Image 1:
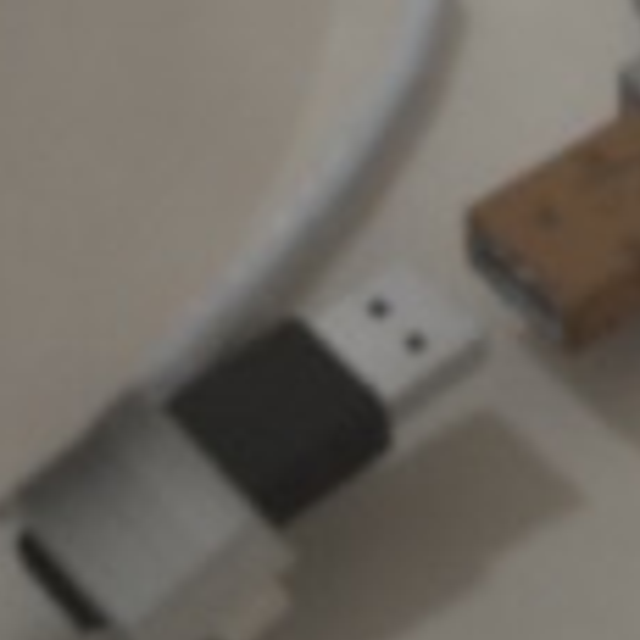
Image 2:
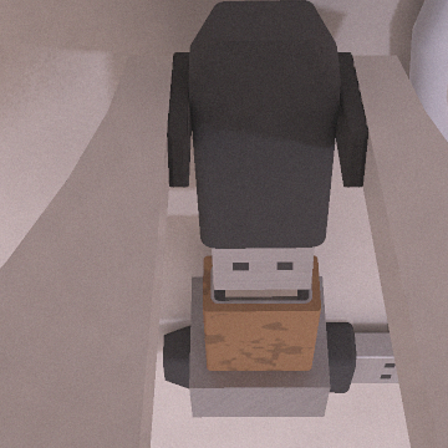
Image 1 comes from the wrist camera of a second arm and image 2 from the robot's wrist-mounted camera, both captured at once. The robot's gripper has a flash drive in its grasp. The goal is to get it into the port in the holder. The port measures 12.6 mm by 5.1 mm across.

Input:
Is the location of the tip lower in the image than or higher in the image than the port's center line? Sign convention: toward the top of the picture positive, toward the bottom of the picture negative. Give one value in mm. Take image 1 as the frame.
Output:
+1.5
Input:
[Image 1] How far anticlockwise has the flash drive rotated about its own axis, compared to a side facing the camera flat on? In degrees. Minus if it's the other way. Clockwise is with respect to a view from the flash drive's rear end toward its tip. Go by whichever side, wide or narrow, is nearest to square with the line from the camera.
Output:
+34
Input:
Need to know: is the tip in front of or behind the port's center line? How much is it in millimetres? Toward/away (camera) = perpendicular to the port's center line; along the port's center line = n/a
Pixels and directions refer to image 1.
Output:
2.3 mm in front
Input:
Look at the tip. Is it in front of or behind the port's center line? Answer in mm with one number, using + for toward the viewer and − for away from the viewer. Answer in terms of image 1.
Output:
+2.3
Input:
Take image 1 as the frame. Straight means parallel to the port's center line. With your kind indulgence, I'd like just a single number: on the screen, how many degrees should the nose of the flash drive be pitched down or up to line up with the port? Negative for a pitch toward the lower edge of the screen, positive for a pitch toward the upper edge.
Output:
-3°
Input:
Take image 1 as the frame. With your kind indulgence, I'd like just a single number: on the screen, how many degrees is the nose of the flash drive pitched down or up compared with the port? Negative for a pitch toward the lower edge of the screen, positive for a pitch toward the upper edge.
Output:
+3°
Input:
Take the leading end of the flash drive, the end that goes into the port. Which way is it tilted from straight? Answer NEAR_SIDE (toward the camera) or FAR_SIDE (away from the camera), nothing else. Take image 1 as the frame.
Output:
NEAR_SIDE
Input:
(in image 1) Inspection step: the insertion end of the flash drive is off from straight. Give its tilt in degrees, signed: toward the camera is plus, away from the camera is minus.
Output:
3°
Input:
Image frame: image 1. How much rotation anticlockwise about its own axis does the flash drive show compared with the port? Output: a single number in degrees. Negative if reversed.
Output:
0
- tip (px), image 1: [448, 306]
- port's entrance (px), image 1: [517, 283]
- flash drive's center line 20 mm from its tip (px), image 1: [273, 429]
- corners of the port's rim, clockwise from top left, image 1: [474, 225], [560, 305], [560, 341], [475, 262]
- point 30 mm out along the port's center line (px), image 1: [254, 447]
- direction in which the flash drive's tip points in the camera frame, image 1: [0.76, -0.57, 0.31]
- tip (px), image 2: [262, 274]
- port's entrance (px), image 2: [261, 282]
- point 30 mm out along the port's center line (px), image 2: [266, 159]
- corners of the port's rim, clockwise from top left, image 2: [214, 265], [307, 265], [309, 300], [213, 301]
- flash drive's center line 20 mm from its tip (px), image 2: [262, 179]
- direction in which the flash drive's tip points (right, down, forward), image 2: [0.02, 0.68, 0.73]
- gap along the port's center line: 8.1 mm
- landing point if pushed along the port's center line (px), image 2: [260, 302]
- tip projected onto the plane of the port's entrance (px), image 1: [517, 264]
